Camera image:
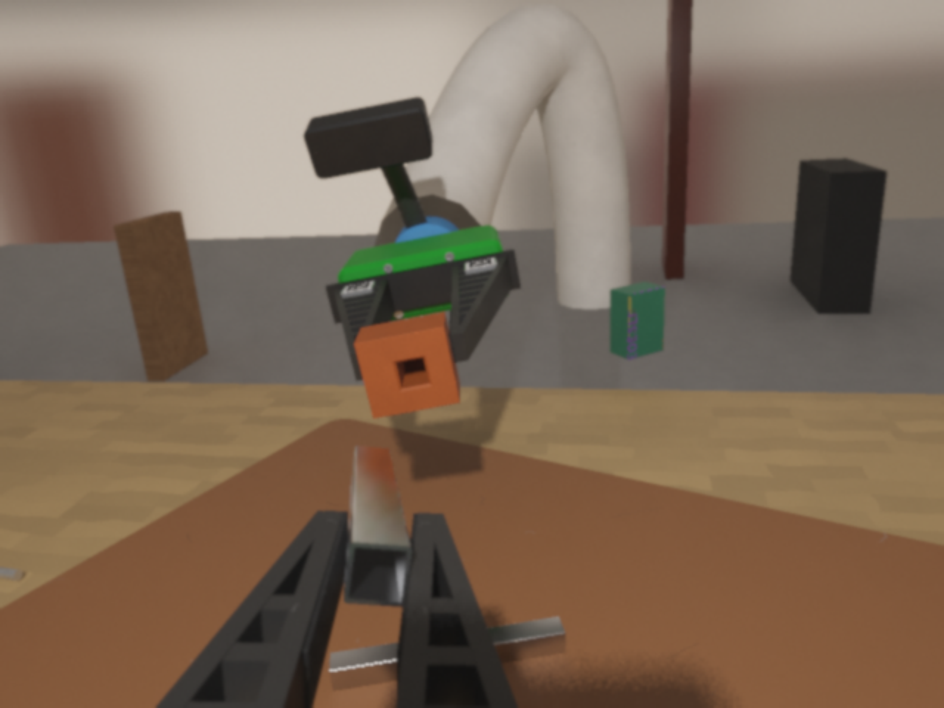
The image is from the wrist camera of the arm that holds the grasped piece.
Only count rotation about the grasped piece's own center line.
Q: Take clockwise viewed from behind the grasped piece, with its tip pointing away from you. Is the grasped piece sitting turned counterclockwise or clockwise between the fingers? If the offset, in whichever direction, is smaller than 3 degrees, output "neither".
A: clockwise
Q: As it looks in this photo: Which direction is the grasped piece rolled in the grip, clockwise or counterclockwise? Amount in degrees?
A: 5 degrees clockwise
